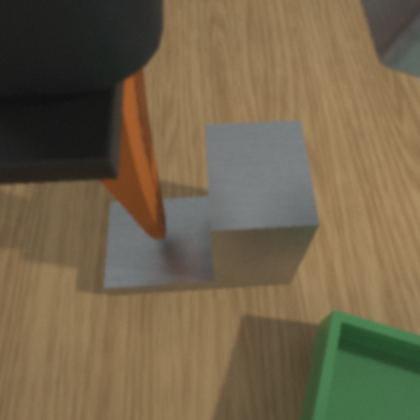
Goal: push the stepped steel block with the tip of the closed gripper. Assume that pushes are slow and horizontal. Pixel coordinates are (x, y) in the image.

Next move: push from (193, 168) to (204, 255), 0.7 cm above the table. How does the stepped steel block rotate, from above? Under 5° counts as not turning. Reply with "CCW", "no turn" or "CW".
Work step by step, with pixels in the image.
In the image, it goes mostly down.
The center of mass is at (232, 221). Projected to the push's height, it's at (232, 240).
The push's line passes left of the center of mass.
Pushing down, left of the center of mass, turns it counterclockwise.
Answer: CCW
